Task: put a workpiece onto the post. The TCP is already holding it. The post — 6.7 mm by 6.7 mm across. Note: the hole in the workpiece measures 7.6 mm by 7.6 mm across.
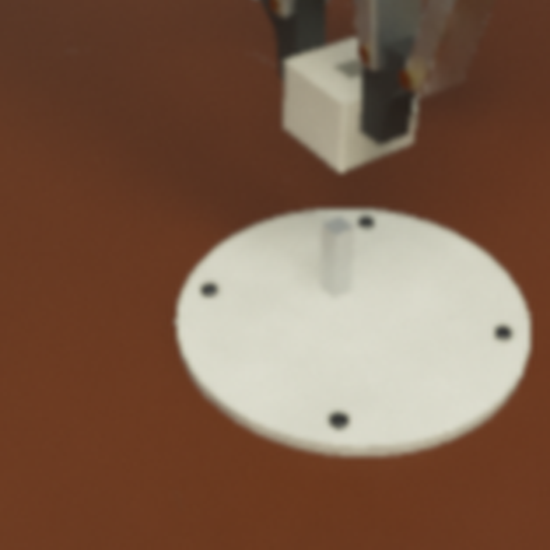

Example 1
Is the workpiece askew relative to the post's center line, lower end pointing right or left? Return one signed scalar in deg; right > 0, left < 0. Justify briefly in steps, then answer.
Lower end at (348, 134)
20 mm back along its center line: (352, 71)
If it were straight, that would be at (350, 69)
The difference has a component of 2.4 px right
At about 3.86 px/mm, that's 2.4 / 3.86 = 0.6 mm
Its top leans asin(0.6 / 20) = 2° that way, so its lower end points left
Answer: -2
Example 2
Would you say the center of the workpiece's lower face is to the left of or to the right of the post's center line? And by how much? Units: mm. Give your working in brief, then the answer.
Lower end at (348, 134), post at (338, 225)
Gap along the axis ≈ 27.7 mm
Pushed straight on, it lands at (344, 217)
Its miss has a component of 6.3 px right
Scale that way ≈ 3.51 px/mm
Offset = 6.3 / 3.51 = 1.8 mm
Answer: 1.8 mm right
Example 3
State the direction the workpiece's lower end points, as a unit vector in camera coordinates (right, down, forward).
[0.03, 0.69, 0.72]
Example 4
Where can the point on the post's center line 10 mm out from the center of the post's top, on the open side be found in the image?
(339, 196)
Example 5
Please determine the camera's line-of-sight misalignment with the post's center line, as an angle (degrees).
54
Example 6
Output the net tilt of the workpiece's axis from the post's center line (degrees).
3
